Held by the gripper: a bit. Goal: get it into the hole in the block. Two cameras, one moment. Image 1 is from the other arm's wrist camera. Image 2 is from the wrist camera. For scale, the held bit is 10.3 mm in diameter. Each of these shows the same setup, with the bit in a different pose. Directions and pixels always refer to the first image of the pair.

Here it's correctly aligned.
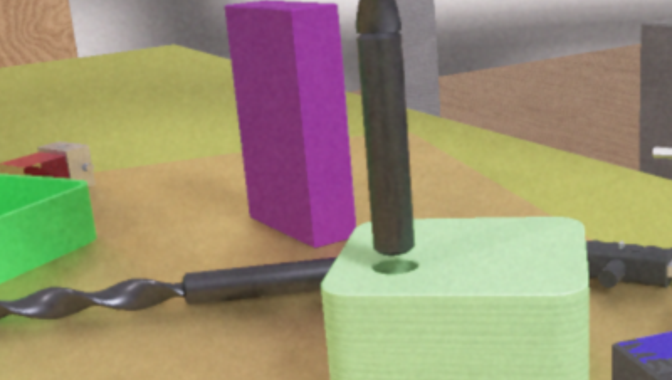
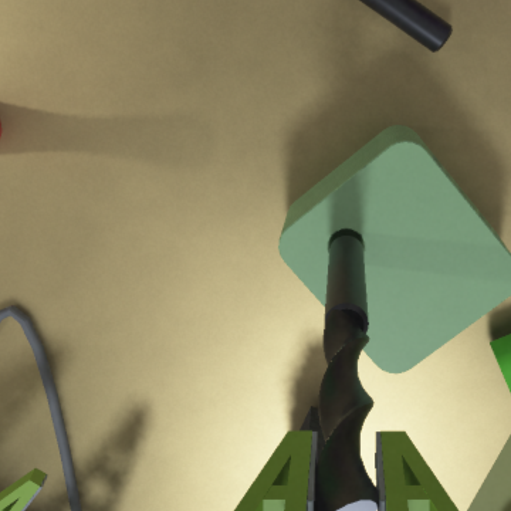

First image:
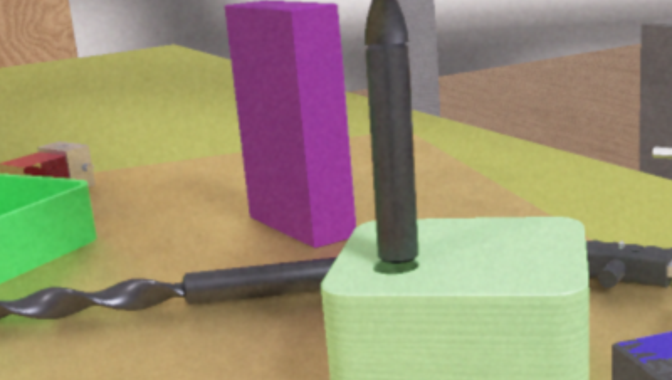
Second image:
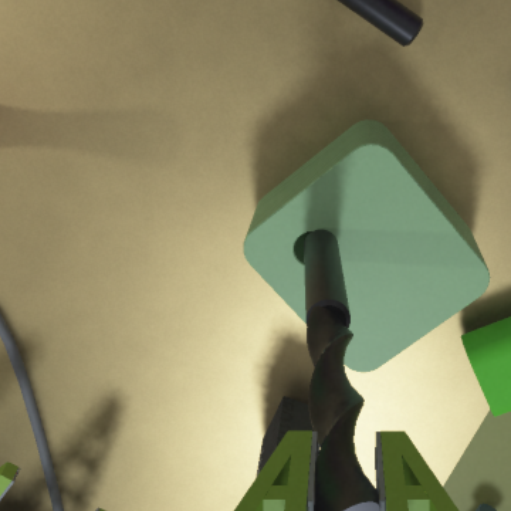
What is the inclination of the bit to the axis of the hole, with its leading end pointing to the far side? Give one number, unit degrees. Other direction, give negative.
-5
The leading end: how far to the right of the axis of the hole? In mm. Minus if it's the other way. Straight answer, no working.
0.9
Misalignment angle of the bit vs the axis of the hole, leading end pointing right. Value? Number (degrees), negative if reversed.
-1
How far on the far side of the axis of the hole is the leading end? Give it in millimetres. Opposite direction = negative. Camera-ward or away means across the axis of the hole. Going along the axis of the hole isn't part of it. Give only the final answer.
3.1
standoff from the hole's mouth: 0.5 mm

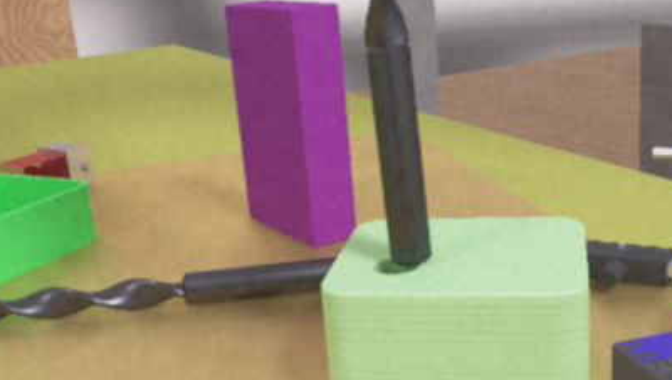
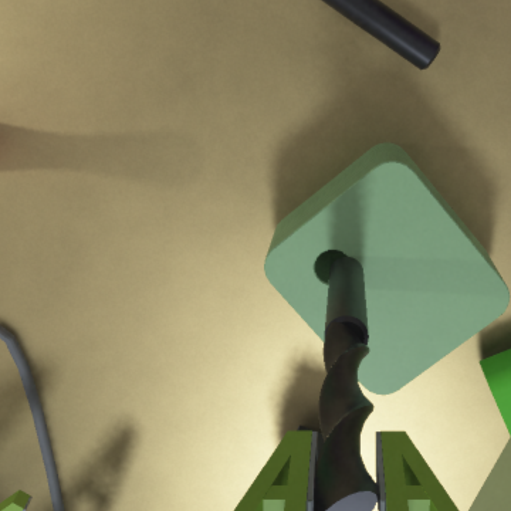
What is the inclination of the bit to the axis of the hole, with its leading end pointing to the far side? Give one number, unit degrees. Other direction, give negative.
-3
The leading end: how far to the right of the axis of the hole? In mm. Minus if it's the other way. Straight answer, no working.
4.1
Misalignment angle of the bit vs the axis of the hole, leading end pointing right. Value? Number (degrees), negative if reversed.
3
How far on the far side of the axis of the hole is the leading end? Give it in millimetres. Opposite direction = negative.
1.7
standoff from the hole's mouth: 0.4 mm

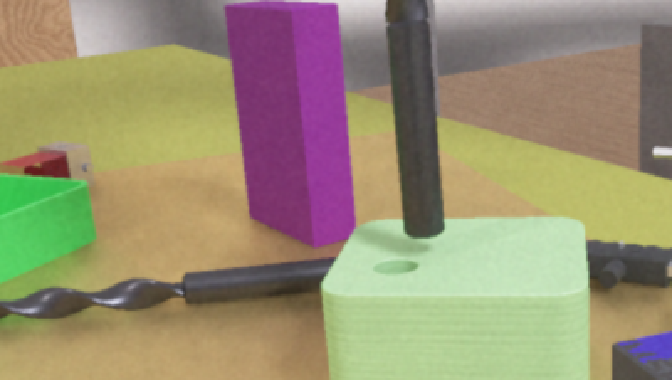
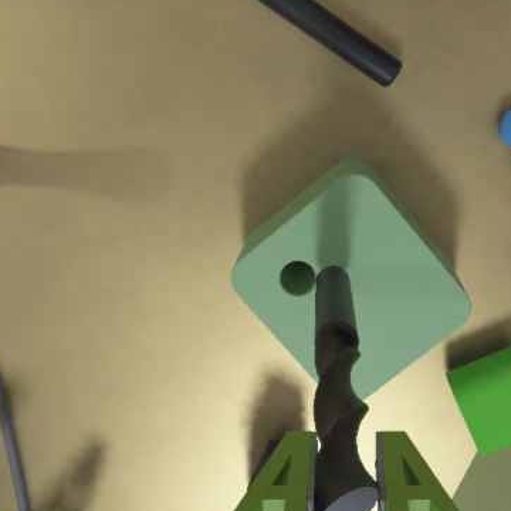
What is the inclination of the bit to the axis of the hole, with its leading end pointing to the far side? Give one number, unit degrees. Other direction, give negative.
-3
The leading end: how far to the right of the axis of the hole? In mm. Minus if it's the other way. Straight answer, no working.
7.7
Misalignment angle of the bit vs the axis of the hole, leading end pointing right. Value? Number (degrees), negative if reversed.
1
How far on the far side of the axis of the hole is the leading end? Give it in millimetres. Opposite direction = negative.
7.6
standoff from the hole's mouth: 5.0 mm

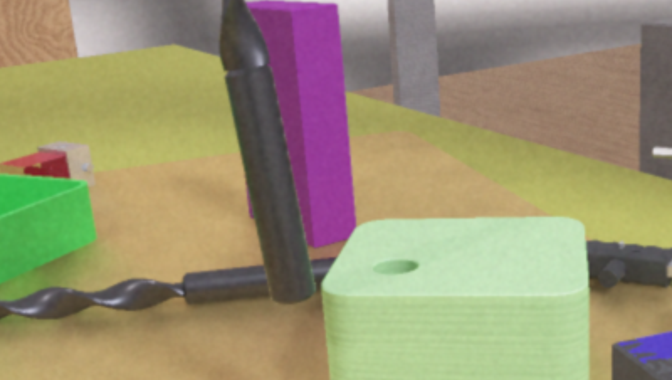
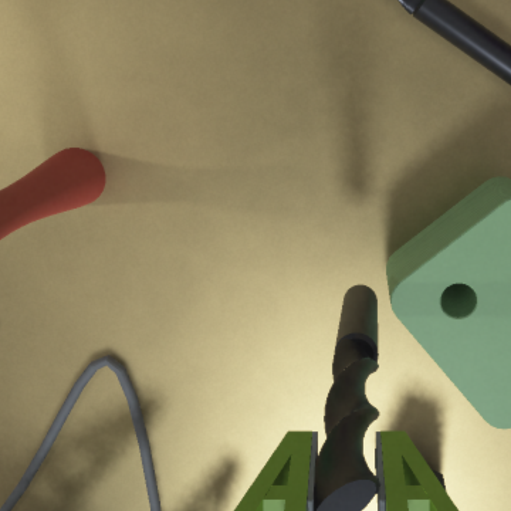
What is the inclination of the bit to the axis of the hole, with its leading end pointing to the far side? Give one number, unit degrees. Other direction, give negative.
-5
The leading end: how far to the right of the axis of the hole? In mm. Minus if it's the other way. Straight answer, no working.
-24.3
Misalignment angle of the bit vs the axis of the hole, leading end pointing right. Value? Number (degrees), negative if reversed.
5
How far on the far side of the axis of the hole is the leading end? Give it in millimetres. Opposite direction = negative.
-17.8
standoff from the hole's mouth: 1.0 mm
